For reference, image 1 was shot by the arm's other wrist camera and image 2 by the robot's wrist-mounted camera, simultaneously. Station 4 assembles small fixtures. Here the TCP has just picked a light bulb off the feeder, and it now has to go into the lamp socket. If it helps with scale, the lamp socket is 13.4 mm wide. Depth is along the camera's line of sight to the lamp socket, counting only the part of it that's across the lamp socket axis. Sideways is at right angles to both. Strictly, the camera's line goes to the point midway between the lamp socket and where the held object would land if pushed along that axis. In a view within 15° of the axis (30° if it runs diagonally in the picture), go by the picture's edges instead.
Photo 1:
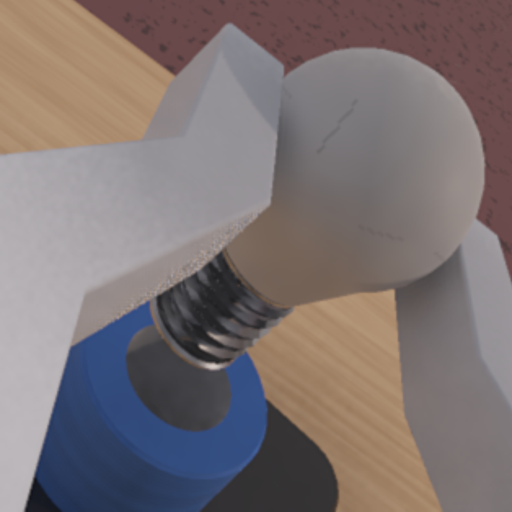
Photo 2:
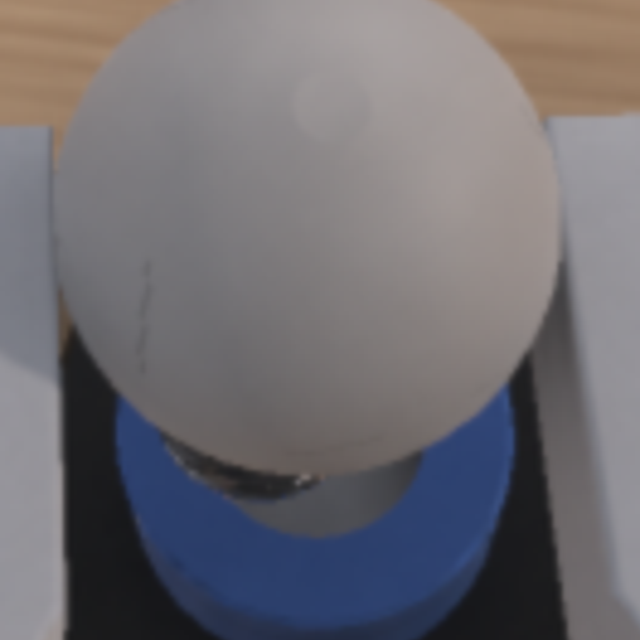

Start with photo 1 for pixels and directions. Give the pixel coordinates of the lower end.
(192, 323)

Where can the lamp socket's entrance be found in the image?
(179, 375)

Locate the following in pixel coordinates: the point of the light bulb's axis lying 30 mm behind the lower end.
(390, 143)

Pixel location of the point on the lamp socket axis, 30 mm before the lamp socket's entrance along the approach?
(342, 199)

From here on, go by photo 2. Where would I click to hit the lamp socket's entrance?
(312, 424)

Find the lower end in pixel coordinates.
(254, 403)

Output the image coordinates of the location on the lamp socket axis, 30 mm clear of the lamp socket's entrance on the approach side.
(312, 254)

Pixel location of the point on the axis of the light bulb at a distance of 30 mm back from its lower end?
(312, 183)

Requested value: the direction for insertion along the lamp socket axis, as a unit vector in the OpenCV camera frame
[0.11, 0.45, 0.89]

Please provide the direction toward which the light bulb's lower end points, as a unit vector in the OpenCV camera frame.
[-0.01, 0.49, 0.87]

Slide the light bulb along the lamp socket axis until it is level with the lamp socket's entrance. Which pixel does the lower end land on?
(257, 440)

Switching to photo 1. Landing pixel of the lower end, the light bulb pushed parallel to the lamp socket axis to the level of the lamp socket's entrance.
(152, 367)

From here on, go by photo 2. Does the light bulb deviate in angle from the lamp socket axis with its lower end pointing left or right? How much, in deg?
left, 6°

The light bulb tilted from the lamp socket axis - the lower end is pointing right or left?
left

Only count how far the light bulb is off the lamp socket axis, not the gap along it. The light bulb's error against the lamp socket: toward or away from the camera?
Toward

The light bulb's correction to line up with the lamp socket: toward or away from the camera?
Away

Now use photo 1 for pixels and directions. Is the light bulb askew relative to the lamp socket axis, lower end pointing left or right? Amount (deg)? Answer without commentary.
left, 5°

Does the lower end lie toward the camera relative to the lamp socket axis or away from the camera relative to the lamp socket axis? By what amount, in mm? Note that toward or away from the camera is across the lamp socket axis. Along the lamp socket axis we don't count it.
toward, 2.0 mm

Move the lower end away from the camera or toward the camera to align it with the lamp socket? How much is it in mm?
away, 2.0 mm
